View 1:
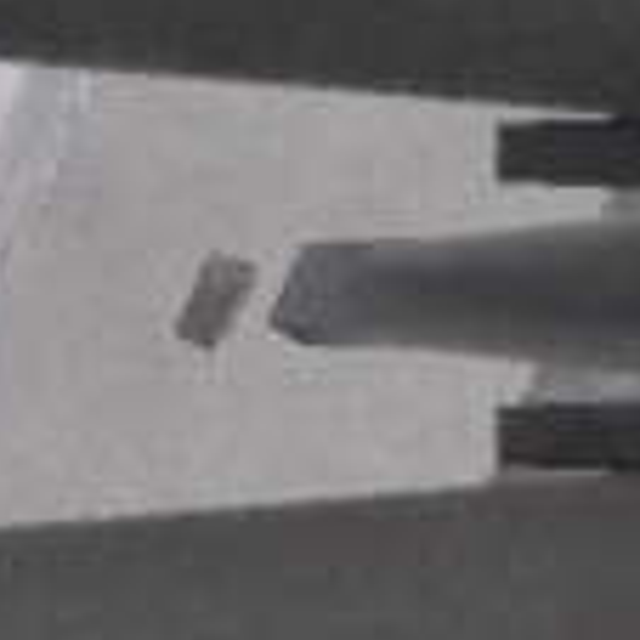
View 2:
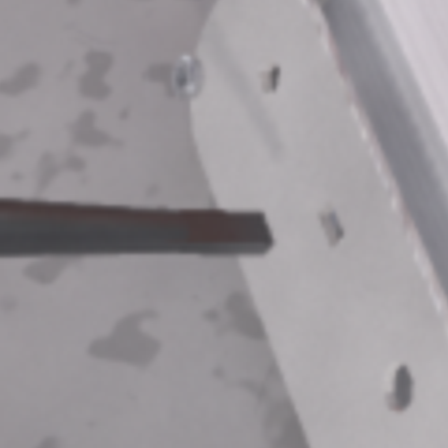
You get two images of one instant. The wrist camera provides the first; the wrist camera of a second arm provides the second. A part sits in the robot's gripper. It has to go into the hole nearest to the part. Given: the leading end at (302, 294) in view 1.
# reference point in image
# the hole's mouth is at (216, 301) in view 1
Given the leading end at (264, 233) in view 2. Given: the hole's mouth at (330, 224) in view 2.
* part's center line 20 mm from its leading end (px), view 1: (455, 294)
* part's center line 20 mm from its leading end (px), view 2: (122, 230)
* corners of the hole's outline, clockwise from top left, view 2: (329, 199), (344, 235), (332, 250), (317, 214)
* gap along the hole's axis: 10 mm
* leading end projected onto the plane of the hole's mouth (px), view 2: (329, 234)
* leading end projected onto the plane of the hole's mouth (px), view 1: (236, 294)
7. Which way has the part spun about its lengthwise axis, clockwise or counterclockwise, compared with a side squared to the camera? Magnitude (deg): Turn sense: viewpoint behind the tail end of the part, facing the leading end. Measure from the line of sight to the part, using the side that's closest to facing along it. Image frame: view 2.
Can't tell exactly from this view: somewhere between 19° counterclockwise and 58° counterclockwise. I'd look again from closer, or from another side.
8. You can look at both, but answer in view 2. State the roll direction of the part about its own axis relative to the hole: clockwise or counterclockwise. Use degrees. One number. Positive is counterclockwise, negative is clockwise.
-1
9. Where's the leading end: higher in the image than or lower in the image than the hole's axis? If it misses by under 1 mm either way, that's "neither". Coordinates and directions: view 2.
lower
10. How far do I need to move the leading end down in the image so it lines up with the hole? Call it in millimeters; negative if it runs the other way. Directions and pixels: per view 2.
-1
